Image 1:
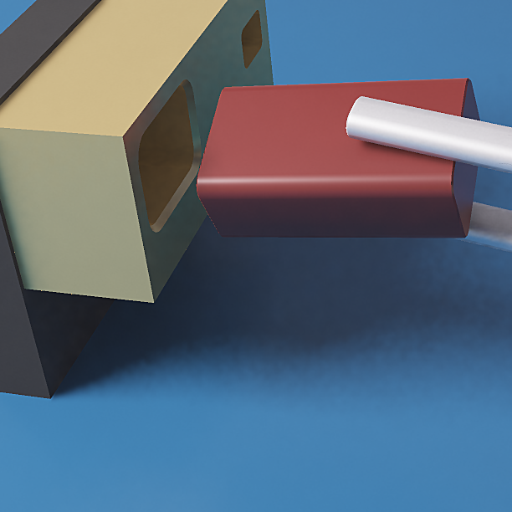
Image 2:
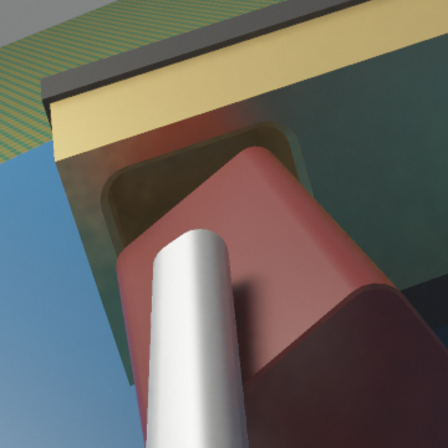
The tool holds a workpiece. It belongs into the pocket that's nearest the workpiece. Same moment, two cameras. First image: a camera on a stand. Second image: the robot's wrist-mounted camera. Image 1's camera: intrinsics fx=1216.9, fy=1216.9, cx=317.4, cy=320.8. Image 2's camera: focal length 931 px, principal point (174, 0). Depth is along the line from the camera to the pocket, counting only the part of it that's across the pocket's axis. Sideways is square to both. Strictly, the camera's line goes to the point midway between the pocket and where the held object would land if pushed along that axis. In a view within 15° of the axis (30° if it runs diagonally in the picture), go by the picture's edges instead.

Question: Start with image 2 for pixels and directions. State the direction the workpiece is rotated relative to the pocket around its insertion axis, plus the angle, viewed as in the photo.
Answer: counterclockwise, 22°
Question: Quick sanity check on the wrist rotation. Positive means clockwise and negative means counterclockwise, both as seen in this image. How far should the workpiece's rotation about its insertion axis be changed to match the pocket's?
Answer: 22°
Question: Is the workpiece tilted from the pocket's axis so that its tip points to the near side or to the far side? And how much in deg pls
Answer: Far side, 6°
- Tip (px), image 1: (223, 162)
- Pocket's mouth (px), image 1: (171, 154)
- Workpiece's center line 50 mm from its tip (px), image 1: (372, 159)
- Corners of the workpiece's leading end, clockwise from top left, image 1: (223, 82), (250, 138), (223, 241), (193, 189)
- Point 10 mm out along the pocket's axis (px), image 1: (200, 157)
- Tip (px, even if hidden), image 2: (223, 248)
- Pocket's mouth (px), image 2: (212, 211)
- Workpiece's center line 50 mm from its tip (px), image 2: (274, 350)
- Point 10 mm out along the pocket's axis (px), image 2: (220, 228)
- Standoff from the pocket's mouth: 18.2 mm
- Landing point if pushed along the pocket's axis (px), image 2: (208, 215)
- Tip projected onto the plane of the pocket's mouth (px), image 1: (170, 158)
